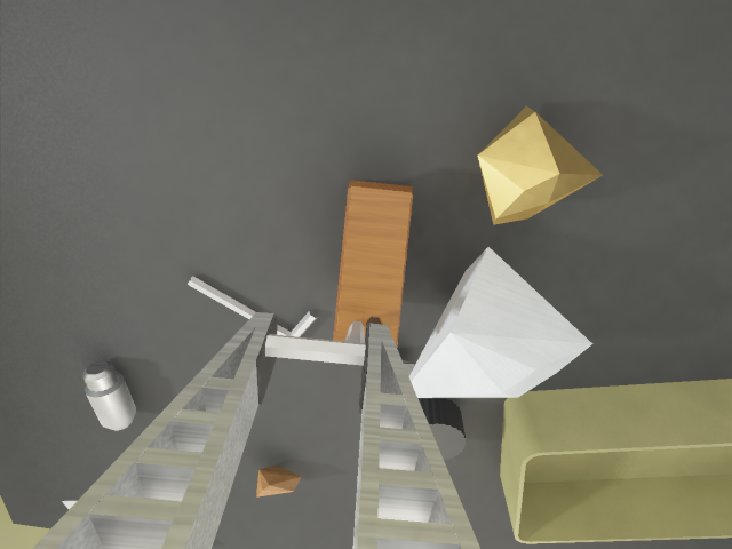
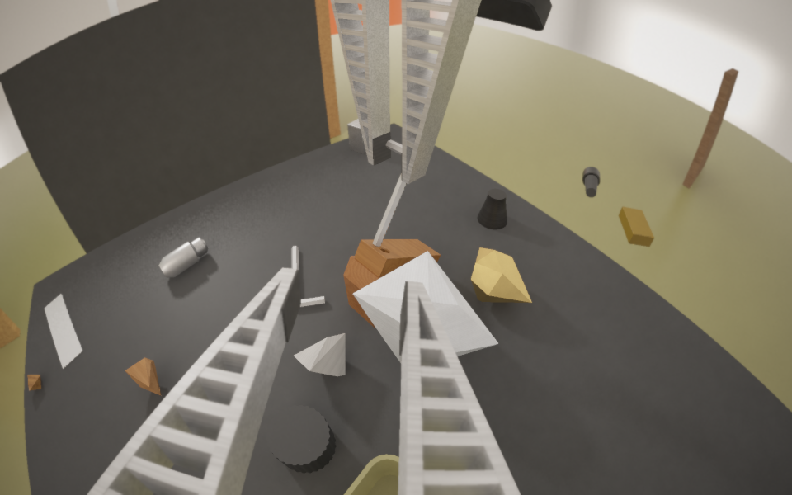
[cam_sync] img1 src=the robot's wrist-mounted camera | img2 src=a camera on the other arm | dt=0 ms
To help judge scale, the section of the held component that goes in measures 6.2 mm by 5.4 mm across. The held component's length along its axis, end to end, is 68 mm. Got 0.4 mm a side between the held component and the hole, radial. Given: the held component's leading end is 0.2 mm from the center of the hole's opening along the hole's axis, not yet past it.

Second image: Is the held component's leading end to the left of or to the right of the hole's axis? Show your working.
Leading end at x=376, y=245, hole at x=385, y=250
Gap along the axis ≈ 0.2 mm
Pushed straight in, it lands at x=376, y=245
Its miss has a component of 10.0 px left
Scale that way ≈ 1.49 px/mm
Offset = 10.0 / 1.49 = 6.7 mm
Answer: Left
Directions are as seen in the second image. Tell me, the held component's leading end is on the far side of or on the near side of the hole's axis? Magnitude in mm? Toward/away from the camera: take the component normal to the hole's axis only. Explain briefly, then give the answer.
Leading end at x=376, y=245, hole at x=385, y=250
Gap along the axis ≈ 0.2 mm
Pushed straight in, it lands at x=376, y=245
Its miss has a component of 1.3 px to the far side
Scale that way ≈ 0.5 px/mm
Offset = 1.3 / 0.5 = 2.6 mm
Answer: Far side, 2.6 mm
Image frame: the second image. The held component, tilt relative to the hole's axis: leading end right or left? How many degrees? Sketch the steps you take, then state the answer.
Leading end at x=376, y=245
30 mm back along its center line: x=392, y=204
If it were straight, that would be at x=392, y=204
The difference has a component of 0.1 px right
At about 1.53 px/mm, that's 0.1 / 1.53 = 0.1 mm
Its back end leans asin(0.1 / 30) = 0° that way
Answer: 0°
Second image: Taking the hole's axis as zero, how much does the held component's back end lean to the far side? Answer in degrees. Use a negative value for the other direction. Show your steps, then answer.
If it were straight, the held component would be seen about 71° from end-on
It's seen about 71° from end-on
Its back end leans 71 - 71 = 0°
Answer: 0
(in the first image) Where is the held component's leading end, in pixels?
x=357, y=327
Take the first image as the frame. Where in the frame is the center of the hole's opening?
x=374, y=324
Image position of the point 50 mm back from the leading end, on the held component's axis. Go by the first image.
x=354, y=345
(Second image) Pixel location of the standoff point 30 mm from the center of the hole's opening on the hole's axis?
x=401, y=209
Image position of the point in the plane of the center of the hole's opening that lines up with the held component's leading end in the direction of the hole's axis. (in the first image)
x=357, y=327
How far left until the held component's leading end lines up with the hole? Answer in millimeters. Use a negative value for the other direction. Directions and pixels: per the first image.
-7.1
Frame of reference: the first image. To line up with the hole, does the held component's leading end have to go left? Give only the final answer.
No
